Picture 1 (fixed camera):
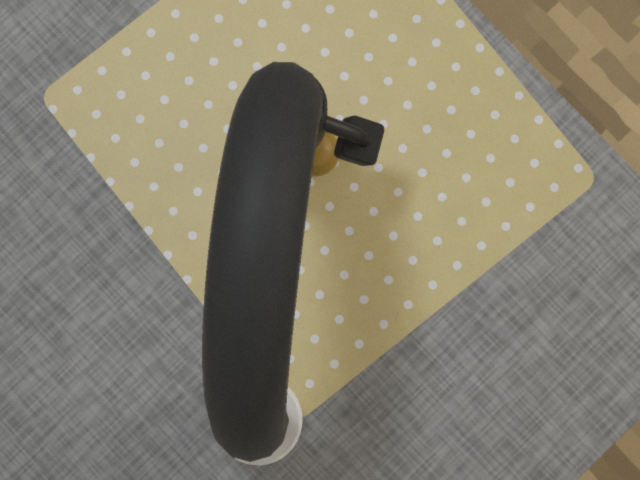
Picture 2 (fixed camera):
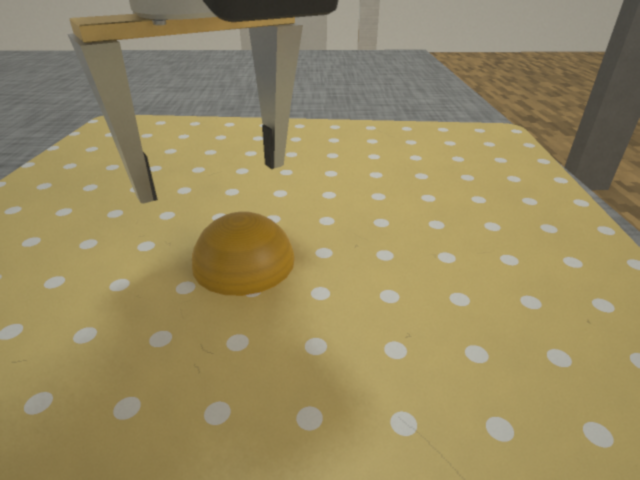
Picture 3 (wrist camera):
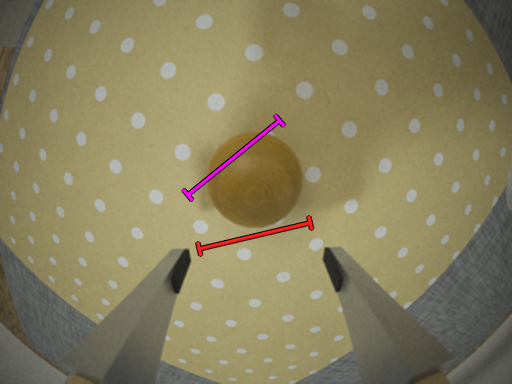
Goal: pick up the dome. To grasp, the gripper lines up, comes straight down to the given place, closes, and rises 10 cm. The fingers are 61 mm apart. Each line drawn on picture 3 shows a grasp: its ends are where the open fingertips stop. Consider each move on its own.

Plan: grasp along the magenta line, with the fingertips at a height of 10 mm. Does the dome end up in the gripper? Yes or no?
No

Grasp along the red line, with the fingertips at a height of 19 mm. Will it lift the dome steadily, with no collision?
No.

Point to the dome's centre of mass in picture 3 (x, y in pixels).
(254, 185)
